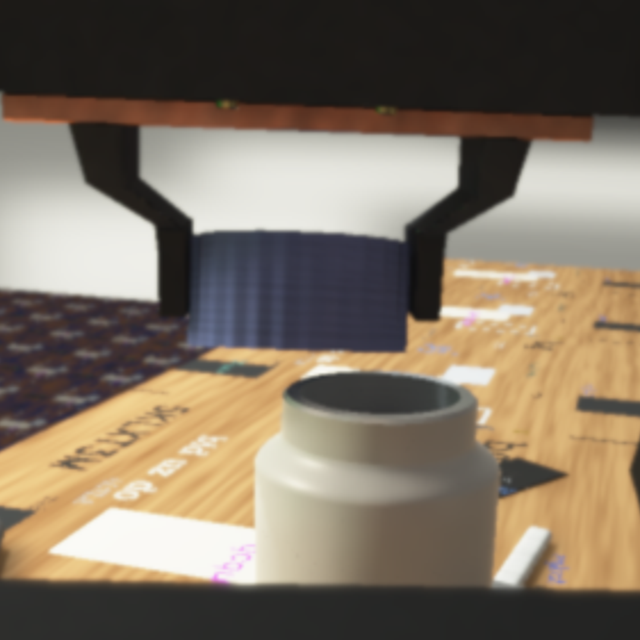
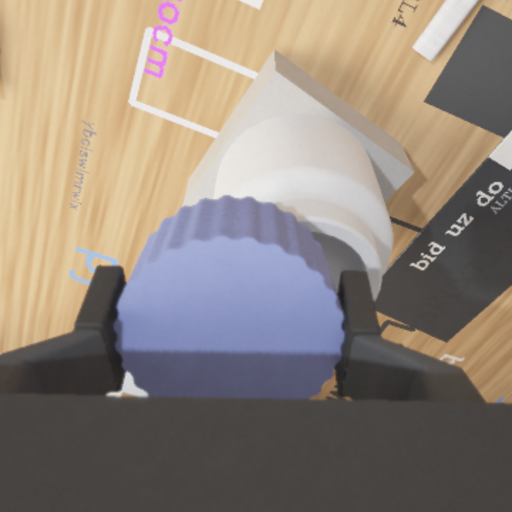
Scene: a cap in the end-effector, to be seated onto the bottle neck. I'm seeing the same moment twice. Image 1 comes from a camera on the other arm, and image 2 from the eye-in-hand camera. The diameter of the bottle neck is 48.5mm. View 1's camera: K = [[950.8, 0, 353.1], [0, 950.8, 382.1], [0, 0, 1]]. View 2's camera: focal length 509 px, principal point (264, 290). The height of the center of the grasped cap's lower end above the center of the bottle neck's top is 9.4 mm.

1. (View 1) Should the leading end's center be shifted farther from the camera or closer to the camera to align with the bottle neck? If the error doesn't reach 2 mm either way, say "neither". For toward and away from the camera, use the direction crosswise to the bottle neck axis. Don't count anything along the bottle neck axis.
Closer

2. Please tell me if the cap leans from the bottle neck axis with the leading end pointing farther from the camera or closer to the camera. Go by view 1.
Closer

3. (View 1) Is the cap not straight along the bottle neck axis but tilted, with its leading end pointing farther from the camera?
No
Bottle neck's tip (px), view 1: (380, 392)
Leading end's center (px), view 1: (298, 348)
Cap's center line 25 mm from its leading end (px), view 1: (301, 247)
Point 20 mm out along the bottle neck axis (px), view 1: (383, 312)
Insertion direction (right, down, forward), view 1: [-0.03, 0.97, 0.24]
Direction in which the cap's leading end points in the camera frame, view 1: [-0.03, 1.00, 0.05]
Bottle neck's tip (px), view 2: (302, 285)
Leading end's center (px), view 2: (233, 287)
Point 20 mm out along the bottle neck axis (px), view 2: (306, 332)
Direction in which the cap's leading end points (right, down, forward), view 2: [-0.02, -0.49, 0.87]
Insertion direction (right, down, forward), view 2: [0.01, -0.65, 0.76]
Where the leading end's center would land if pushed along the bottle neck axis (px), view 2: (235, 267)
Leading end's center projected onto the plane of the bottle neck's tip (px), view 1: (297, 384)

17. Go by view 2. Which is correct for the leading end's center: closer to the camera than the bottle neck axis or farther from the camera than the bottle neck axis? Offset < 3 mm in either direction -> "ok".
Closer
